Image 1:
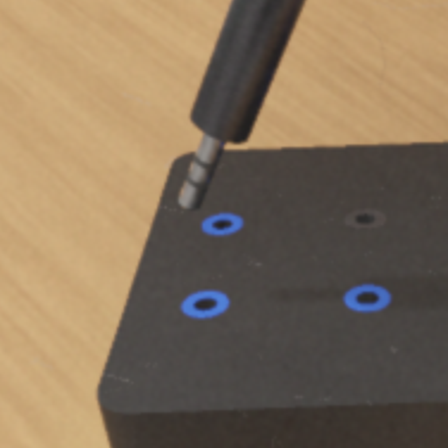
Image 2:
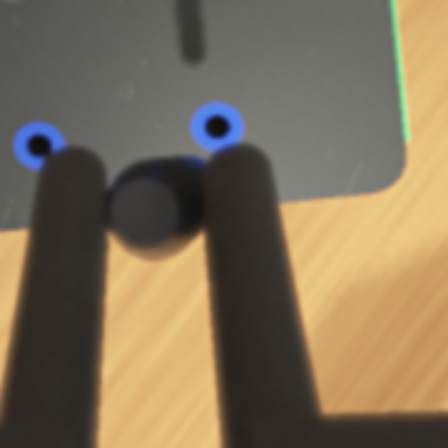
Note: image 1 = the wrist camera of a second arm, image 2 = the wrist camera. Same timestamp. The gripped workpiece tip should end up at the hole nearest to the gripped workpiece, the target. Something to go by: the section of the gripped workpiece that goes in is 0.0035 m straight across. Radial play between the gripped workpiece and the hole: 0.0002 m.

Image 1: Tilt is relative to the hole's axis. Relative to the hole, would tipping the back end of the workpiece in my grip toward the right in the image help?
No
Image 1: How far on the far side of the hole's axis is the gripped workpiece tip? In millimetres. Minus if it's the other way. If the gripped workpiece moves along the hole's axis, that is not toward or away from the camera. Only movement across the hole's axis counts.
+2.7
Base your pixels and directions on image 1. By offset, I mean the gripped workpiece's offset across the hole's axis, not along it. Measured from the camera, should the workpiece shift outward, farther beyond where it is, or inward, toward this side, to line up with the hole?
Inward
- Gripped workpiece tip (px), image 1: [188, 205]
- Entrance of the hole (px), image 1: [205, 304]
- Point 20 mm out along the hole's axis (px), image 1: [186, 191]
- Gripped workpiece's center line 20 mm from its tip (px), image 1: [234, 89]
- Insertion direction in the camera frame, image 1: [0.03, 0.80, 0.61]
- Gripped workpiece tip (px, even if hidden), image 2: [196, 189]
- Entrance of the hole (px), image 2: [217, 127]
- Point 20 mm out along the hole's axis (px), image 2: [215, 198]
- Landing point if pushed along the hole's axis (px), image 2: [199, 132]
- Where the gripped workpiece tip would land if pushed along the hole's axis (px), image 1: [203, 295]
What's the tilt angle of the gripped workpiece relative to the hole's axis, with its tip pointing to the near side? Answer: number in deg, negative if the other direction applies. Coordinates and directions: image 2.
-26
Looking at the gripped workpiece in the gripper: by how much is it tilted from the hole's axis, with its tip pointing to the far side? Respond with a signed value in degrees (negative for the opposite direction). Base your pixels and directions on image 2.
+26
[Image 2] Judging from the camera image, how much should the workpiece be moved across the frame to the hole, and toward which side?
2.5 mm toward the right
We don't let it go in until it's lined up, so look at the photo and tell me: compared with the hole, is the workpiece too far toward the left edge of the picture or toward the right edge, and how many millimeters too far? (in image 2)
Toward the left edge, 2.5 mm
